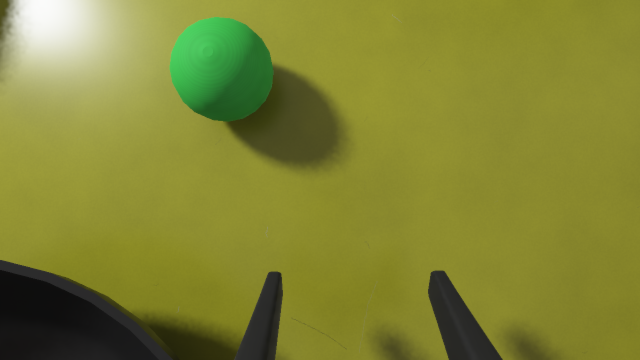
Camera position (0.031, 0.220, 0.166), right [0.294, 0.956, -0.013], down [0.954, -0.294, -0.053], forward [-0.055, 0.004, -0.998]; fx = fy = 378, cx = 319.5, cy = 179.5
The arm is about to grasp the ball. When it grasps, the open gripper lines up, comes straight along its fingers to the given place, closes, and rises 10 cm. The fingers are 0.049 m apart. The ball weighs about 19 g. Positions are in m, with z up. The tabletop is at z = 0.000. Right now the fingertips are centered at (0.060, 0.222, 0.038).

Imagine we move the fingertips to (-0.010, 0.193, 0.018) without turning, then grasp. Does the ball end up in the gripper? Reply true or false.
false

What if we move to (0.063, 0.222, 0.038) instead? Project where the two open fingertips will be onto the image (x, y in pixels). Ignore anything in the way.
(284, 291) and (431, 290)

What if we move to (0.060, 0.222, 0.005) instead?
(291, 265) and (407, 265)

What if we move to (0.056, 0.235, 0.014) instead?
(317, 250) and (440, 249)
